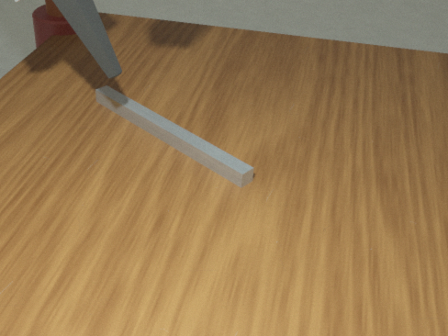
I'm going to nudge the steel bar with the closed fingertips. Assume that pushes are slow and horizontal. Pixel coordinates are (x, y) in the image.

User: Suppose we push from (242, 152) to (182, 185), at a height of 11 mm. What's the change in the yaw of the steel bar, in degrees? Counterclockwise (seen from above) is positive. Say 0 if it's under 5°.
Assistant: -29
